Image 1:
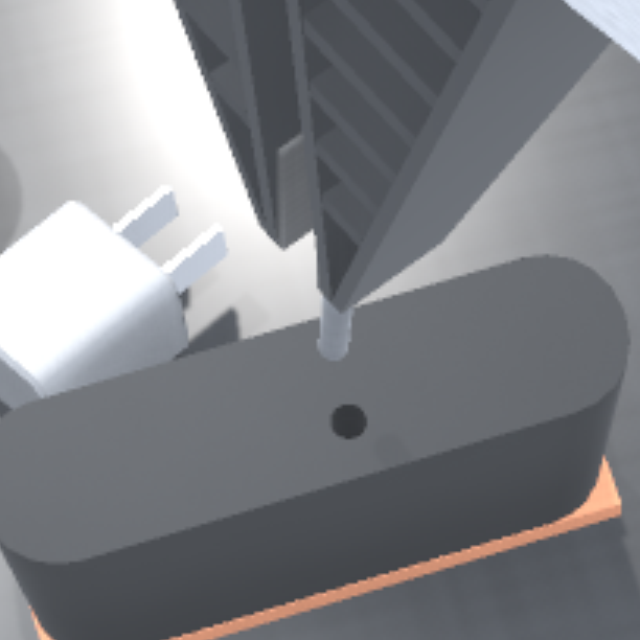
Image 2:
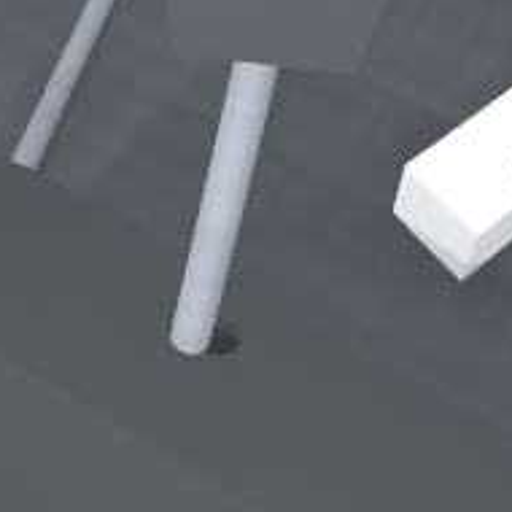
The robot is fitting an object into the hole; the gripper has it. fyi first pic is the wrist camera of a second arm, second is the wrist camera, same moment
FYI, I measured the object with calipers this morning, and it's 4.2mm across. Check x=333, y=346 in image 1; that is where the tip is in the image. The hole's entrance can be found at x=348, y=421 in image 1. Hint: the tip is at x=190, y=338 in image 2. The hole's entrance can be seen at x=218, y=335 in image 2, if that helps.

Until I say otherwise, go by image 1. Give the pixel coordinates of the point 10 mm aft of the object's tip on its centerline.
x=336, y=318

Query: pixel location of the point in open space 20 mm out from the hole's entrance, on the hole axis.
x=345, y=358

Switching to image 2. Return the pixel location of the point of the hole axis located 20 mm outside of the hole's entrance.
x=250, y=211

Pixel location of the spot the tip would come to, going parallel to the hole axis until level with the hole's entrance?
x=179, y=382

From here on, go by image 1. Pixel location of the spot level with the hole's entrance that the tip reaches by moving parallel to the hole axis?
x=335, y=369

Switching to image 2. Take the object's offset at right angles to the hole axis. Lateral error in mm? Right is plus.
-3 mm

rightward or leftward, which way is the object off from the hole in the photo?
leftward

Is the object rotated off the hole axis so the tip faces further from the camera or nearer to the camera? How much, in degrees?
Nearer, 6 degrees

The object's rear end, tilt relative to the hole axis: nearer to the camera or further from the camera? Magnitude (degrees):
Further, 6 degrees

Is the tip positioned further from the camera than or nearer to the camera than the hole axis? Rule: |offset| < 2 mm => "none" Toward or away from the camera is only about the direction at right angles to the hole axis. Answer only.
Nearer

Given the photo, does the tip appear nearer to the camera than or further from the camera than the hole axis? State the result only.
Nearer
